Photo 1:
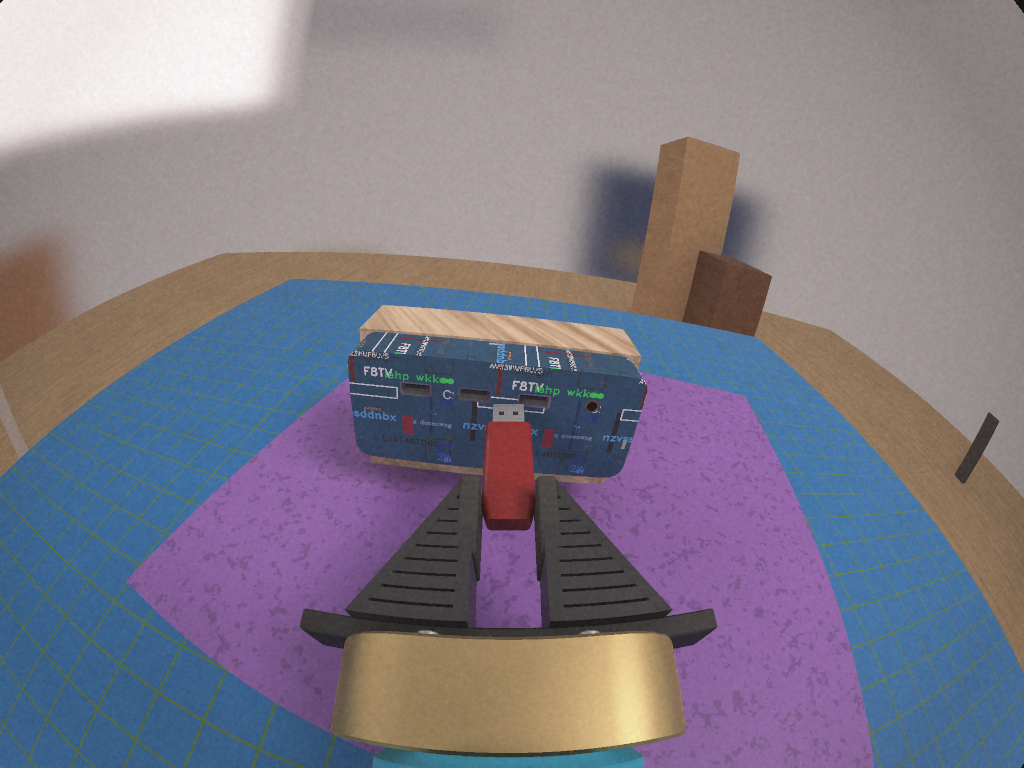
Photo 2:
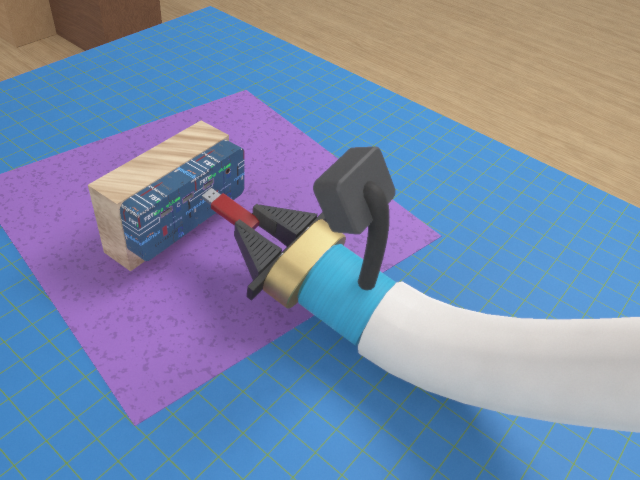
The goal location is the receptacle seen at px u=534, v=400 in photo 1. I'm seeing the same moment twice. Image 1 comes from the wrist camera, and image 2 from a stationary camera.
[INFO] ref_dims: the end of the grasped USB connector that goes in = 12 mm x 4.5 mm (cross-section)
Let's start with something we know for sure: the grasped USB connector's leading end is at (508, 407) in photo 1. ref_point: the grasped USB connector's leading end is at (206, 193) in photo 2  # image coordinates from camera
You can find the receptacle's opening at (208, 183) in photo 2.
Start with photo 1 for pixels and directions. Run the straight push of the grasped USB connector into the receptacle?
Not yet. Swing the grasped USB connector's back end 10° towards the camera, pivoting on its leading end. Turn it 6° clockwise, as seen from its back end. Move the grasped USB connector 0.011 m right and 0.002 m away from the camera. Then push it straight in.
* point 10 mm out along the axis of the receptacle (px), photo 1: (535, 413)
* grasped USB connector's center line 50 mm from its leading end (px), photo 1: (508, 515)
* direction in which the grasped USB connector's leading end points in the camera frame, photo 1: [0.00, -0.63, 0.78]
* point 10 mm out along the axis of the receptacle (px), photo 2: (216, 188)
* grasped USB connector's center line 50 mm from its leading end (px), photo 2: (251, 225)
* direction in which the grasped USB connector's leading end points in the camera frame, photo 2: [-0.79, -0.56, 0.25]
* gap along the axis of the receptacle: 0.008 m
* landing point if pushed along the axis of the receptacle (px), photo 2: (199, 189)
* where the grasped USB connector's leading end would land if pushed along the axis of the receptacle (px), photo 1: (508, 397)
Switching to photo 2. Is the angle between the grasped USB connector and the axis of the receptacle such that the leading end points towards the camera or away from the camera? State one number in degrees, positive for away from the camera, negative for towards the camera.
-9
